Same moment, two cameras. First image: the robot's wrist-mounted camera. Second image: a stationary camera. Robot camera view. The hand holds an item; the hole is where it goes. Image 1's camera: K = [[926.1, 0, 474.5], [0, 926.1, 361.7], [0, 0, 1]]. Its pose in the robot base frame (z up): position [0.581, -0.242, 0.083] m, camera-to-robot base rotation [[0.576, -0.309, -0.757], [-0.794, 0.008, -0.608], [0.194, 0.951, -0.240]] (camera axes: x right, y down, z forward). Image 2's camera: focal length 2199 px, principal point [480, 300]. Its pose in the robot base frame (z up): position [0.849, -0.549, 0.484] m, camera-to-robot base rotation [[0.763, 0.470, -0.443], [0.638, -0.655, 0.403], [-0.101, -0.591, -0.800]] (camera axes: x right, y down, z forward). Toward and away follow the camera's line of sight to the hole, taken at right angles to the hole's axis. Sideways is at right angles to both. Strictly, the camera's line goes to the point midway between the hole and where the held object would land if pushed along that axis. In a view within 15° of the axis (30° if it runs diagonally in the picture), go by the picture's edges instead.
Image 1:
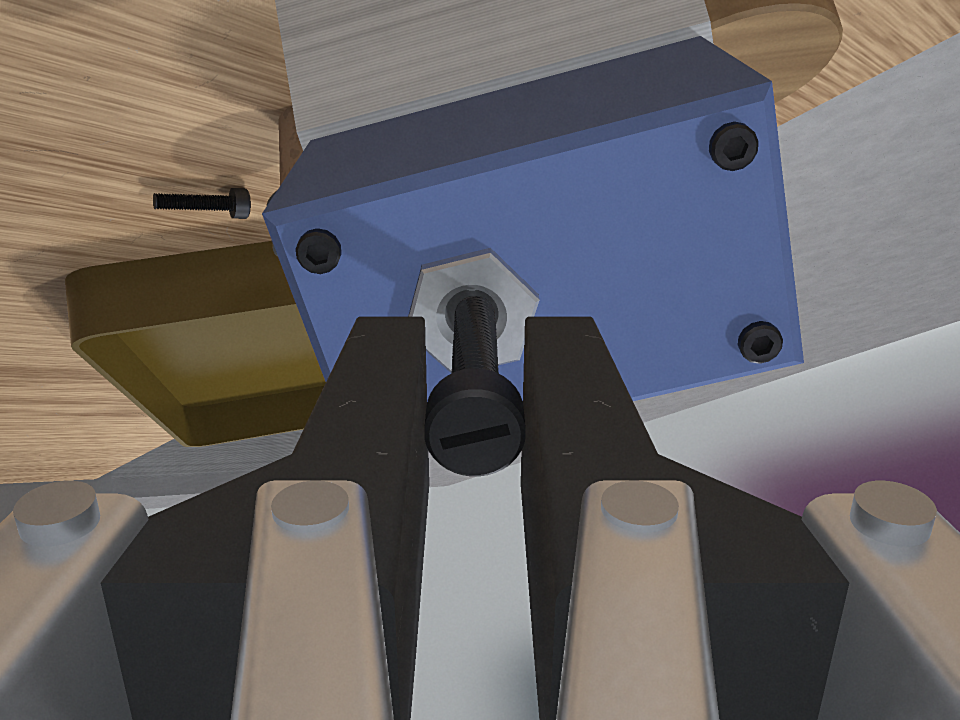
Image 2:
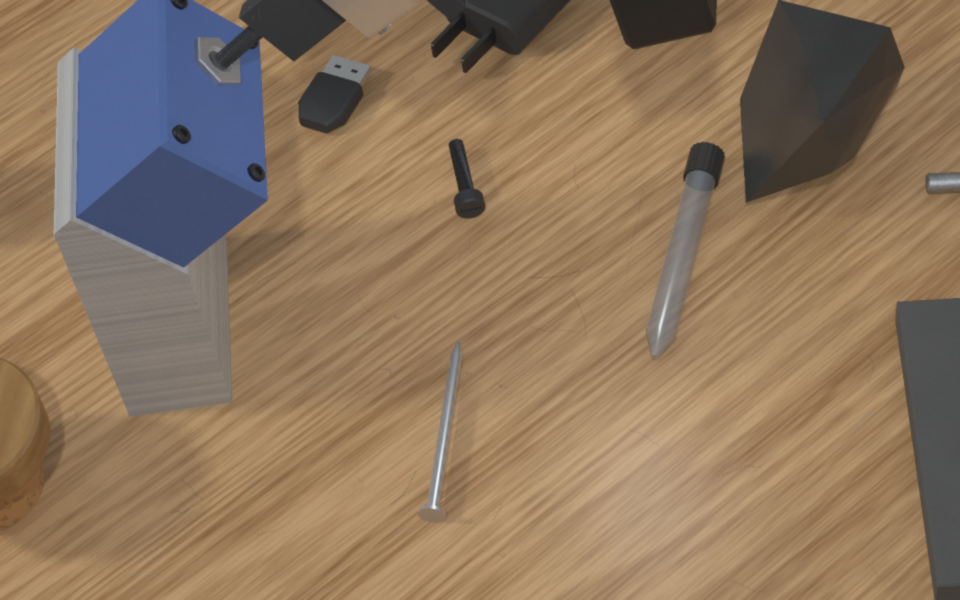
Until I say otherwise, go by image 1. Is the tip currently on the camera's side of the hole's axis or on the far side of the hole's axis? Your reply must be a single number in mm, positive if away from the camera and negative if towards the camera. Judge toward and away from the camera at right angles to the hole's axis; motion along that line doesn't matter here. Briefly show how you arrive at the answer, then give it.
Image 1: tip at [474, 313], hole at [471, 317]
Image 2: tip at [221, 60], hole at [220, 58]
Let g be the gap along the axis, d the offset away from image 1's camera, and s the offset to the right in image 1
s ≈ 0.4 mm
In image 1 it looks -0.5 mm out along the axis: 0.41 g + 0.91 d = -0.5
In image 2 it looks 0.0 mm out along the axis: 0.83 g - 0.18 d - 0.52 s = 0.0
Solving: g = 0.1 mm, d = -0.6 mm
Answer: -0.6
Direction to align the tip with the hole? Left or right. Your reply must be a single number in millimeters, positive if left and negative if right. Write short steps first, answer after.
Tip at [474, 313], hole at [471, 317]
Gap along the axis ≈ 0.1 mm
Pushed straight in, it lands at [474, 313]
Its miss has a component of 3.3 px right
Scale that way ≈ 8.34 px/mm
Offset = 3.3 / 8.34 = 0.4 mm
Answer: 0.4
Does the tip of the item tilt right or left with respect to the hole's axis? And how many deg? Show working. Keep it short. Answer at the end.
Tip at [474, 313]
20 mm back along its center line: [474, 394]
If it were straight, that would be at [474, 394]
The difference has a component of 0.0 px left
At about 9.96 px/mm, that's 0.0 / 9.96 = 0.0 mm
Its tail end leans asin(0.0 / 20) = 0° that way
Answer: 0°
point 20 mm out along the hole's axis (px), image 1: [470, 398]
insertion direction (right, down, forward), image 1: [0.00, -0.45, 0.89]
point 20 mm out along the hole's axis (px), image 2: [267, 18]
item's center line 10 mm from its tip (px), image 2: [245, 40]
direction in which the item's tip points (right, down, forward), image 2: [-0.69, 0.49, 0.53]
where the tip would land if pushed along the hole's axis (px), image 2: [221, 61]
